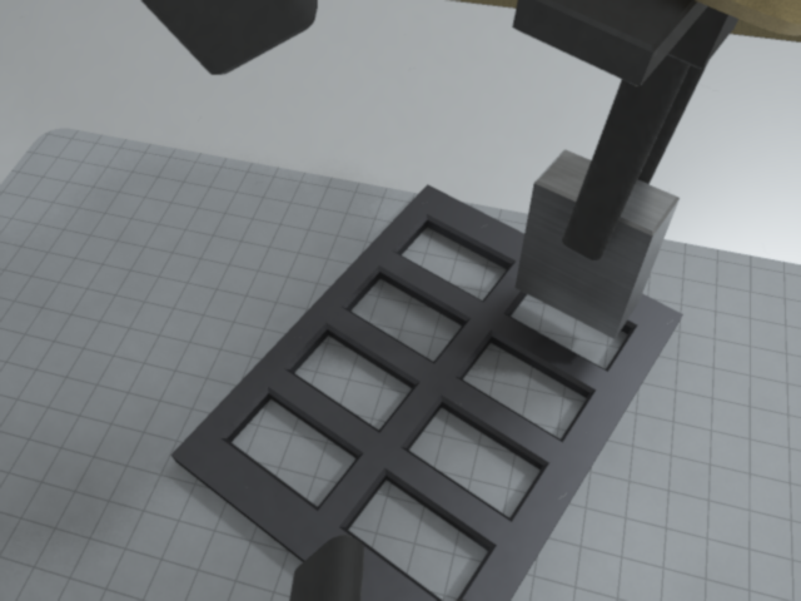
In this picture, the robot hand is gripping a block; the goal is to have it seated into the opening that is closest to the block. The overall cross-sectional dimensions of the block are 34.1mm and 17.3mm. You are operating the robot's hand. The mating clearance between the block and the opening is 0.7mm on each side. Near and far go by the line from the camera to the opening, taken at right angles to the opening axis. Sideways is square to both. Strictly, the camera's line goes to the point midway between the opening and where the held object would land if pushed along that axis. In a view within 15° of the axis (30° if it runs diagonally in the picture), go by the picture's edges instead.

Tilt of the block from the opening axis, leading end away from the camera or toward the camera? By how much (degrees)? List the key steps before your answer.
Leading end at (575, 296)
10 mm back along its center line: (581, 275)
If it were straight, that would be at (581, 277)
The difference has a component of 2.2 px away from the camera
At about 2.62 px/mm, that's 2.2 / 2.62 = 0.8 mm
Its rear end leans asin(0.8 / 10) = 5° that way, so its leading end points toward the camera
=> toward, 5°
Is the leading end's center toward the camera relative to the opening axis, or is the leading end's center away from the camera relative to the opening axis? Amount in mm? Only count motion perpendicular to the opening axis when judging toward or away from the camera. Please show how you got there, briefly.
Leading end at (575, 296), opening at (570, 319)
Gap along the axis ≈ 12.5 mm
Pushed straight in, it lands at (569, 318)
Its miss has a component of 0.2 px away from the camera
Scale that way ≈ 2.52 px/mm
Offset = 0.2 / 2.52 = 0.1 mm
=> away, 0.1 mm
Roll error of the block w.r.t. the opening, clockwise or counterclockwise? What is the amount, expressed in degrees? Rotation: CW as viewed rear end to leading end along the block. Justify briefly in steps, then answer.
Across its leading end, its midline runs from (530, 274) to (623, 320)
Matched to the opening, that would run from (530, 274) to (623, 320)
So it's rolled about 0°
=> 0°
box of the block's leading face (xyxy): [518, 259, 634, 337]
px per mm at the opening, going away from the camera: 2.5
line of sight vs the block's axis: 41°
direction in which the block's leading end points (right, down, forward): [0.01, 0.63, 0.77]
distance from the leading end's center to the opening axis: 0.4 mm
